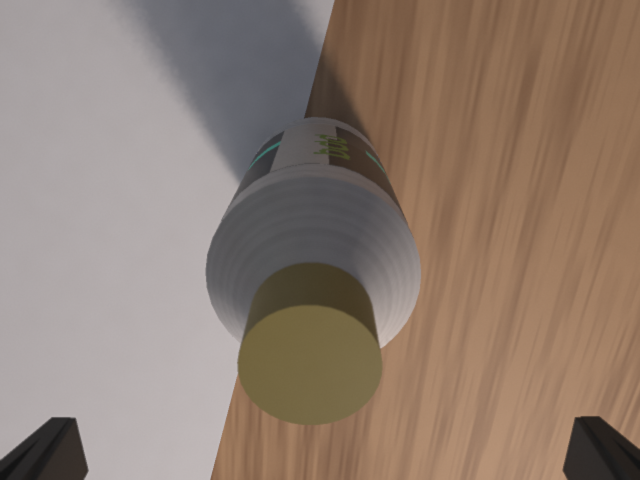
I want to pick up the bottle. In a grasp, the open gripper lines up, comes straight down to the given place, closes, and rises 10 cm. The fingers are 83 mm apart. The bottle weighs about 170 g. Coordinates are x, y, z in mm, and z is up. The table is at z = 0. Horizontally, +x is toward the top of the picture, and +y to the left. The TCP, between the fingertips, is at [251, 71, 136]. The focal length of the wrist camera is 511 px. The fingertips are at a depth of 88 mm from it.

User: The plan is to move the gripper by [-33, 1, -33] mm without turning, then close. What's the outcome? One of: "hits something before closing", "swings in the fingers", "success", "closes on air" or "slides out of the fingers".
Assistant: closes on air
